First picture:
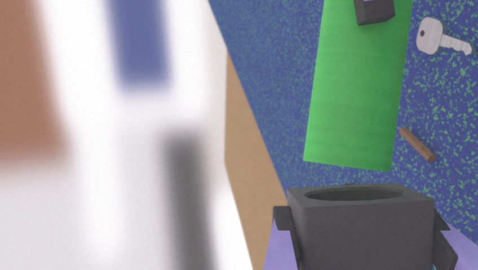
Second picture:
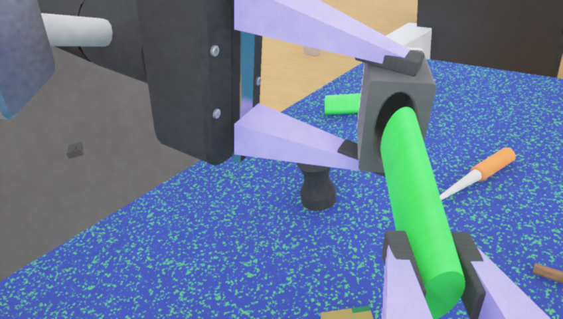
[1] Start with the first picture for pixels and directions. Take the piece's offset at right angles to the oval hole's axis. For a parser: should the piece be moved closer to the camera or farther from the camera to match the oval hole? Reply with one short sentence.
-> It should be moved farther from the camera.
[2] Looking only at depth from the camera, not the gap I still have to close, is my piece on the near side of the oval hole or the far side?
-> It's on the near side.
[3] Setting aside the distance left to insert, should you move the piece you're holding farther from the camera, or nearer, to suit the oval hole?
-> Farther
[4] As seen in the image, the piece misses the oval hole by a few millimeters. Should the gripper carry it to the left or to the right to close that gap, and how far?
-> To the right, 2.9 mm
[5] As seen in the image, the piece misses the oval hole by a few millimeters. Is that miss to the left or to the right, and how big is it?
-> To the left, 2.9 mm
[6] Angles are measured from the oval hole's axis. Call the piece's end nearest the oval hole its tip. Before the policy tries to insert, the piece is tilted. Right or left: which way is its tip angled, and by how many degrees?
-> Left, 7 degrees
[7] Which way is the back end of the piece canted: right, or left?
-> It's canted right.
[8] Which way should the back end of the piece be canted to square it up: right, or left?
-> It should be canted left.
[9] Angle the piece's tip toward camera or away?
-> away
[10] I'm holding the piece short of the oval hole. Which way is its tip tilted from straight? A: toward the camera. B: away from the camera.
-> A
